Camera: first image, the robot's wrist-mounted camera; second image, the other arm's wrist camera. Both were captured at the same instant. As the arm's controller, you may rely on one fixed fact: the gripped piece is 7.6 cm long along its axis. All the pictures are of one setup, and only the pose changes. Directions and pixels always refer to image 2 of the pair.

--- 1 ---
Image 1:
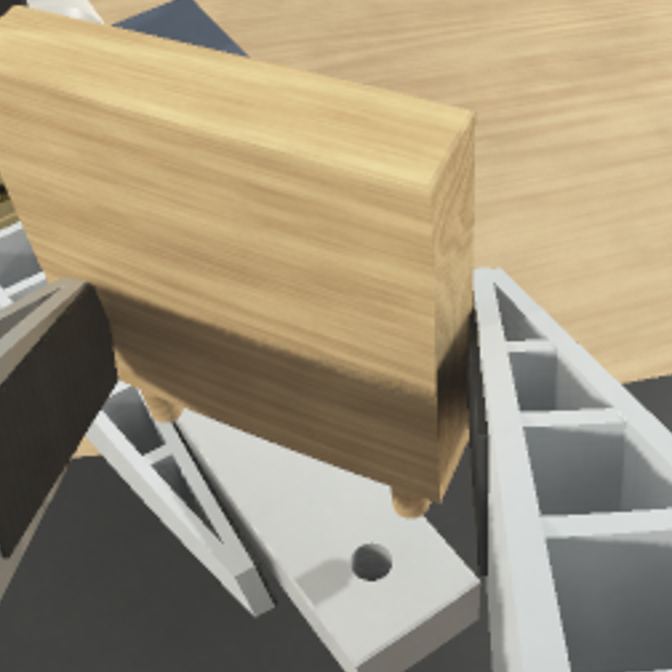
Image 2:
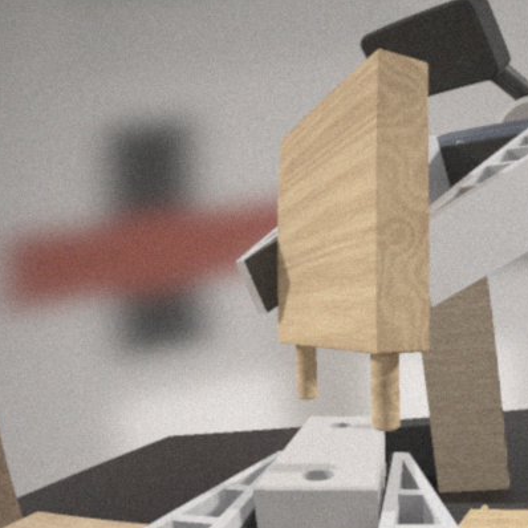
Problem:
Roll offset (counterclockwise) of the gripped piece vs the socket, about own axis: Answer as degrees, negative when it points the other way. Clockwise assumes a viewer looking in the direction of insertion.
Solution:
31
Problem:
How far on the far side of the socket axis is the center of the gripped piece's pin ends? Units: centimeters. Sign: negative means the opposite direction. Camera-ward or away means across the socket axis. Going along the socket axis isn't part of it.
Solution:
0.2
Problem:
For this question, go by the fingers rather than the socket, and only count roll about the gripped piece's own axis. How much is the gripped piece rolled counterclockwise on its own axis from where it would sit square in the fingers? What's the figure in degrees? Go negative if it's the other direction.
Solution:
-23
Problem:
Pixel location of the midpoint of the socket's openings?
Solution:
x=331, y=445

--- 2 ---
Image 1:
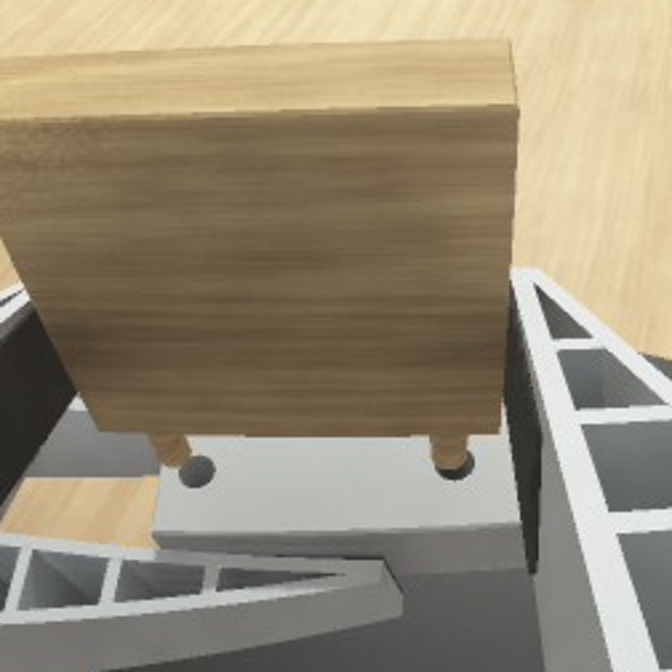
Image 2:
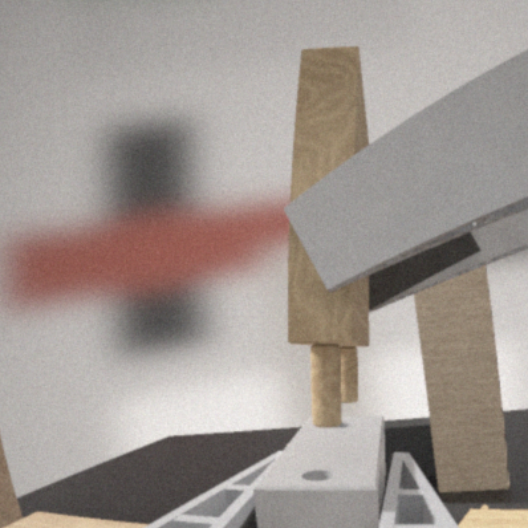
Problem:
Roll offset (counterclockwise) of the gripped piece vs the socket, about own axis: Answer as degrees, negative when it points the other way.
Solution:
0
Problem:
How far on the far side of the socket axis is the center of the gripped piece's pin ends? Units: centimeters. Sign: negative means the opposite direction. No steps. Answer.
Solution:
-0.1
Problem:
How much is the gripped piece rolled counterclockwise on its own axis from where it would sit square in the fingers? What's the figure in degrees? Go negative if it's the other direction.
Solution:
0
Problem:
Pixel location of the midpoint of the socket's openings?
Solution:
x=331, y=445

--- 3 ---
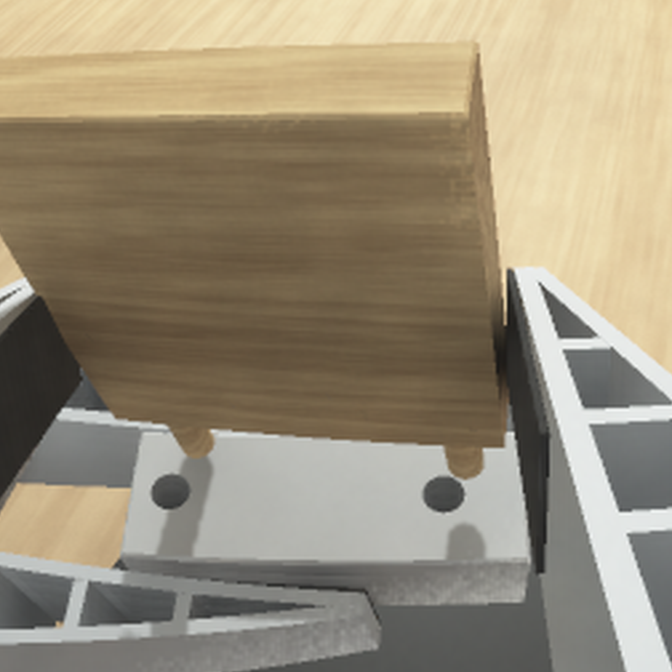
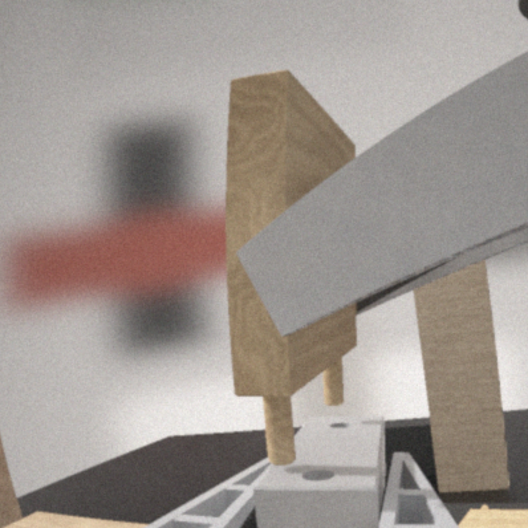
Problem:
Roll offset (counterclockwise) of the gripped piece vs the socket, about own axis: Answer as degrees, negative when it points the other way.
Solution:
-8
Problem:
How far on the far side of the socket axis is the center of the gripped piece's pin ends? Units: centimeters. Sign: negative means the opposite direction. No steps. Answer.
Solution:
0.5
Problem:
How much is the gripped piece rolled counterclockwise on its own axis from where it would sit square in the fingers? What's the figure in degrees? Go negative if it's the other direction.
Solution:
-8
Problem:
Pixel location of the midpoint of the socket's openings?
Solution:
x=331, y=445

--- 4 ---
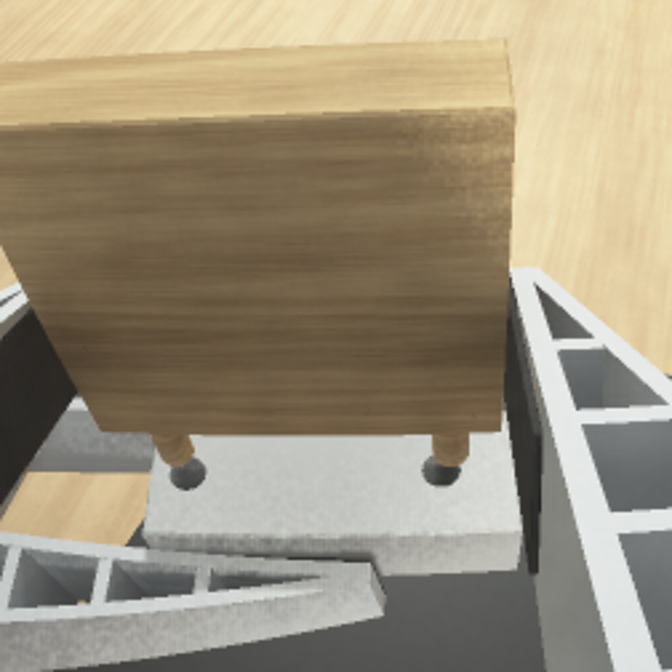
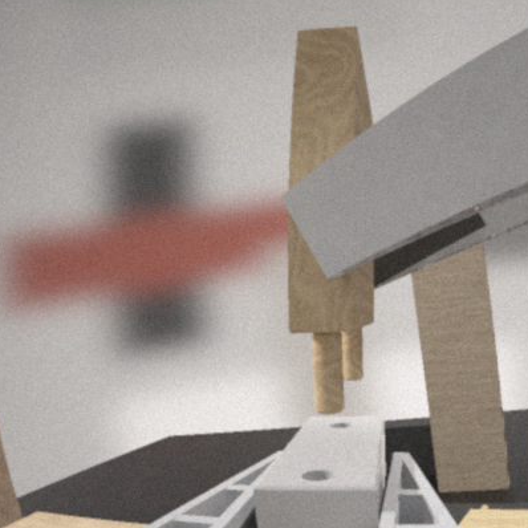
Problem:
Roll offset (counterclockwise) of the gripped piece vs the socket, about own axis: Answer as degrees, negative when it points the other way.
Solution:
-1
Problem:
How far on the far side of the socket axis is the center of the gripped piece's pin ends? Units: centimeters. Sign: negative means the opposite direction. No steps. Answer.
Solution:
0.1
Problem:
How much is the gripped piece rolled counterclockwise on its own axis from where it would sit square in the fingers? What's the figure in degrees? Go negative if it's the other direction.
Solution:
0
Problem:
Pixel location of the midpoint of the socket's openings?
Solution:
x=331, y=445
